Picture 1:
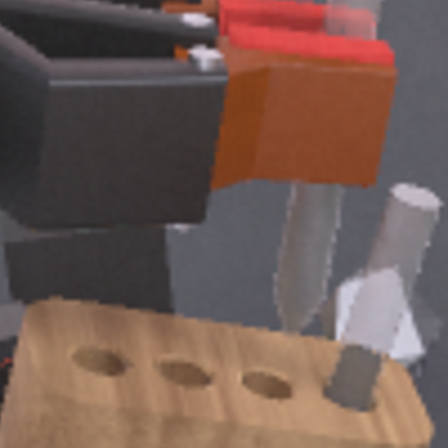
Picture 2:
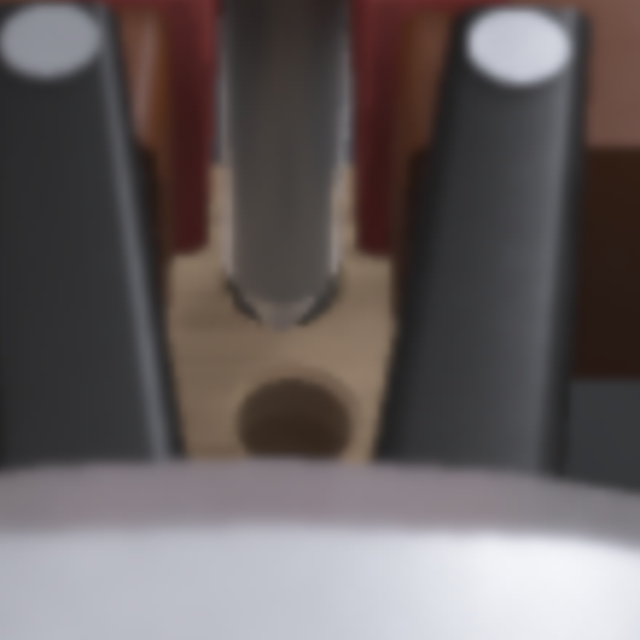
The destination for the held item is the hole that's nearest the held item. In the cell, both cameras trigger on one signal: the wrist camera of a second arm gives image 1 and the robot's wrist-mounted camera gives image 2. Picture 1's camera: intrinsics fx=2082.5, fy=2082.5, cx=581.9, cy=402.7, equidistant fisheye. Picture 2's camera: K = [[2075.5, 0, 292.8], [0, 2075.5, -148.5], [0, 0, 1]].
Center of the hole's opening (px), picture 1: (268, 382)
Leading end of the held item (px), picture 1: (291, 336)
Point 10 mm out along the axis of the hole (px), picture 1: (285, 328)
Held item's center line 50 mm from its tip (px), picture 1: (346, 39)
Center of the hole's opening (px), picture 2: (294, 417)
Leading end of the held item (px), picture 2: (280, 321)
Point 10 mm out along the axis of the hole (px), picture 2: (302, 322)
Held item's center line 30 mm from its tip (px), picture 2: (284, 27)
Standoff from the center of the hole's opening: 0.0082 m
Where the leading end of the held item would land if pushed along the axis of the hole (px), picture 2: (274, 398)
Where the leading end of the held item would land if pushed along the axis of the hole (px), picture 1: (277, 379)
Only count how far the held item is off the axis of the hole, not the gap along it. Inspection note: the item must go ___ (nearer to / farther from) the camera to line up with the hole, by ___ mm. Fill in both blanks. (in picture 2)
Nearer to, 1.7 mm
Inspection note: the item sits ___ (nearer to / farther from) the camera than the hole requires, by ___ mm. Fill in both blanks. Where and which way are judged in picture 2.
Farther from, 1.7 mm
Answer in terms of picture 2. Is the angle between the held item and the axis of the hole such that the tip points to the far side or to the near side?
Far side
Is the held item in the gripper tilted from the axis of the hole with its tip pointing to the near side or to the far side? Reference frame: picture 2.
Far side
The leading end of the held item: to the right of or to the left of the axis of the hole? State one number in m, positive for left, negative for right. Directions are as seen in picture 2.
+0.0016
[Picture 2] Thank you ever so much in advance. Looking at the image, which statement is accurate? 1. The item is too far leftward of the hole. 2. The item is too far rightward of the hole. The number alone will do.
1
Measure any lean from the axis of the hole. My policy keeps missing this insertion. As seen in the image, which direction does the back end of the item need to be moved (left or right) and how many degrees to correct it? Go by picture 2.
Right, 2 degrees
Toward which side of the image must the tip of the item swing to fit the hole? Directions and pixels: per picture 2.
Left
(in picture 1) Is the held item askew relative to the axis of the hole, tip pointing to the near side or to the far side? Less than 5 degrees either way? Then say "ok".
ok
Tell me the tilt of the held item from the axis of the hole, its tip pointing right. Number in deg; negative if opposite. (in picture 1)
+7
